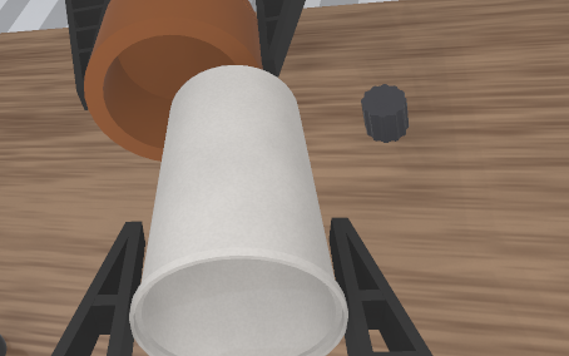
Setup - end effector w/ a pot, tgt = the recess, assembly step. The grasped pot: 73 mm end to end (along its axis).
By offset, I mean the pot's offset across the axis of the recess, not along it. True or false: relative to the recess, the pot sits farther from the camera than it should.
True
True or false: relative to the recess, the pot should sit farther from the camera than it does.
False
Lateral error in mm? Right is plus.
19.4 mm
